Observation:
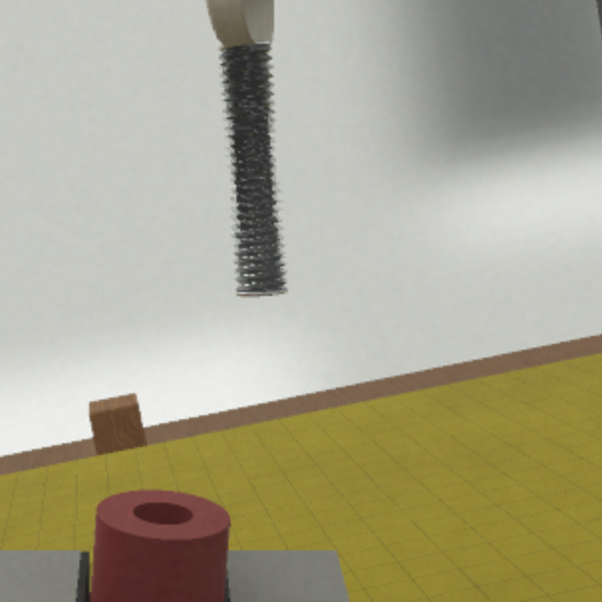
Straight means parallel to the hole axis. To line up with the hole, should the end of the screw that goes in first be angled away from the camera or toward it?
away
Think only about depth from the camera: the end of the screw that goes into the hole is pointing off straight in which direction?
Toward the camera
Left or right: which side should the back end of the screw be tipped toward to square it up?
Right
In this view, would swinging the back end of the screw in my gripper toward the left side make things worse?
Yes
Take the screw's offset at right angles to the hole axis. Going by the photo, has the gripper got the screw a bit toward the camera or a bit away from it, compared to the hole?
A bit toward the camera, 3.9 mm.
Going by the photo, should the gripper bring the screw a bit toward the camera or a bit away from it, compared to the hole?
A bit away from the camera, 3.9 mm.
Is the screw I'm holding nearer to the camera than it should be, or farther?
It's nearer than it should be.
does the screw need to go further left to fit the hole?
yes
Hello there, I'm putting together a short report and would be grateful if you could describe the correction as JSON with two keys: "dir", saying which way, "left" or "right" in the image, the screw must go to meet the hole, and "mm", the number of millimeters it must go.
{"dir": "left", "mm": 7.6}
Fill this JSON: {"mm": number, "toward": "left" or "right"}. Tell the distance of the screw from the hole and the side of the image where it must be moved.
{"mm": 7.6, "toward": "left"}
